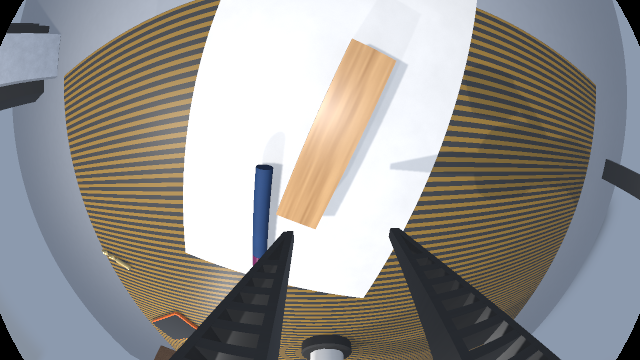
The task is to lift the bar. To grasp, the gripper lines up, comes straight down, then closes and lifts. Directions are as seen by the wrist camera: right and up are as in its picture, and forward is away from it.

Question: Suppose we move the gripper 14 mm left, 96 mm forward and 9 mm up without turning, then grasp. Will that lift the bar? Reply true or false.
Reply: false

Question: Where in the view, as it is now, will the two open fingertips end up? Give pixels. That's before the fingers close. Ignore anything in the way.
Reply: [291, 199] and [342, 198]
